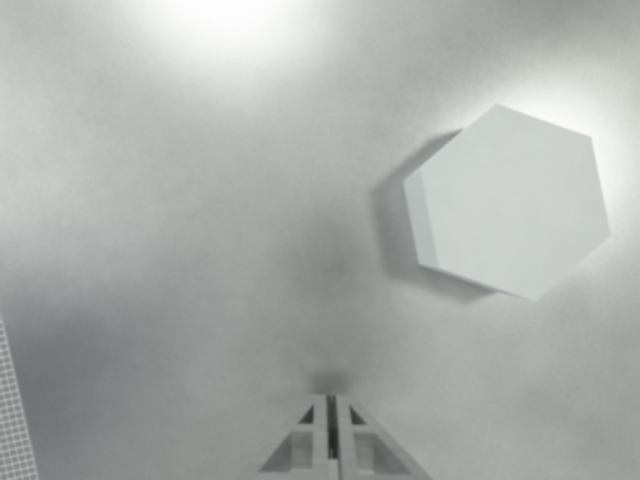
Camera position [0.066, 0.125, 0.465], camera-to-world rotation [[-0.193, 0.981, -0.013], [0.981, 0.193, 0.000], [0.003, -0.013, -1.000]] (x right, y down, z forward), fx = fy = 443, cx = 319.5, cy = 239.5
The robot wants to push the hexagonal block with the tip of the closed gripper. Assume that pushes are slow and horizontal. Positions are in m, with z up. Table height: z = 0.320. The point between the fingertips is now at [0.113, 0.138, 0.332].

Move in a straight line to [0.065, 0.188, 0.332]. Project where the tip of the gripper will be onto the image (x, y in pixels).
[524, 283]

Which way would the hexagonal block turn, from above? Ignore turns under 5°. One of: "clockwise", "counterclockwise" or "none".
counterclockwise

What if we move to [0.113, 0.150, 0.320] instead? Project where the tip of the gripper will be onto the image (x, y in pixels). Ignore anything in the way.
[366, 403]

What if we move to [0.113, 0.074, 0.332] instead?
[119, 367]
